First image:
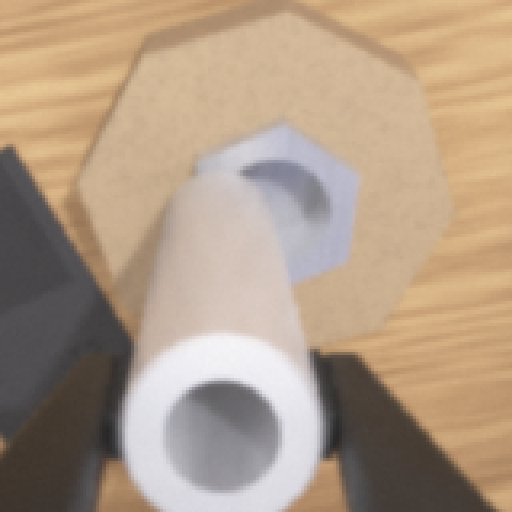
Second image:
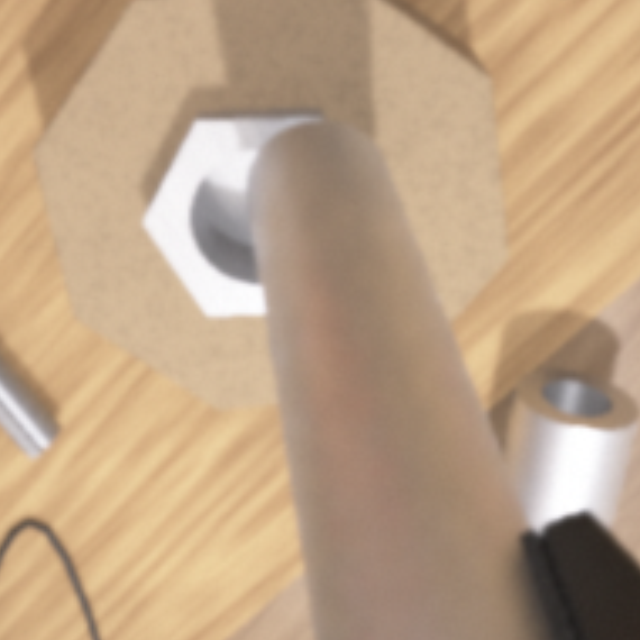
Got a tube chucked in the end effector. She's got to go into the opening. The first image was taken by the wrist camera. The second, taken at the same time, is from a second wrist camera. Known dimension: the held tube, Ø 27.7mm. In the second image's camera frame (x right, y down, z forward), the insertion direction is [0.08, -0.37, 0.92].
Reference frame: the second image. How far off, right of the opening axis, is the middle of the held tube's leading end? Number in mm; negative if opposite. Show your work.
Tip at (316, 184), opening at (261, 219)
Gap along the axis ≈ 4.8 mm
Pushed straight in, it lands at (316, 176)
Its miss has a component of 53.7 px right
Scale that way ≈ 5.0 px/mm
Offset = 53.7 / 5.0 = 10.7 mm
Final answer: 10.7

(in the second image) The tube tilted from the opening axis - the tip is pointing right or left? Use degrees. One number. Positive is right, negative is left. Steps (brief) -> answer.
Tip at (316, 184)
50 mm back along its center line: (357, 335)
If it were straight, that would be at (322, 293)
The difference has a component of 37.0 px right
At about 6.52 px/mm, that's 37.0 / 6.52 = 5.7 mm
Its back end leans asin(5.7 / 50) = 7° that way, so its tip points left
Final answer: -7

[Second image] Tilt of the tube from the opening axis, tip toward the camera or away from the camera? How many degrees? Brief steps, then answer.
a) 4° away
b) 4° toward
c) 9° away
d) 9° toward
Tip at (316, 184)
50 mm back along its center line: (357, 335)
If it were straight, that would be at (322, 293)
The difference has a component of 44.2 px away from the camera
At about 5.83 px/mm, that's 44.2 / 5.83 = 7.6 mm
Its back end leans asin(7.6 / 50) = 9° that way, so its tip points toward the camera
Final answer: d

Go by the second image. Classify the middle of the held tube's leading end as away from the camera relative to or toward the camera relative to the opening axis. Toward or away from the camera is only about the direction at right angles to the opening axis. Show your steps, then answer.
The second image: tip at (316, 184), opening at (261, 219)
The first image: tip at (219, 223), opening at (273, 213)
Let g be the gap along the axis, d the offset away from the second image's camera, and s the offset to the right in the second image
s ≈ 10.7 mm
In the second image it looks -7.7 mm out along the axis: 0.36 g + 0.93 d - 0.06 s = -7.7
In the first image it looks 1.0 mm out along the axis: 0.39 g - 0.65 d - 0.65 s = 1.0
Solving: g = 4.7 mm, d = -9.4 mm
Final answer: Toward
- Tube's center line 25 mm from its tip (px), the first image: (219, 247)
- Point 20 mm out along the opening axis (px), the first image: (277, 245)
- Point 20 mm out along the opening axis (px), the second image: (258, 259)
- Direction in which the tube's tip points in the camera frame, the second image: [-0.04, -0.51, 0.86]
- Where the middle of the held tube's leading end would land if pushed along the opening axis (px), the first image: (219, 216)
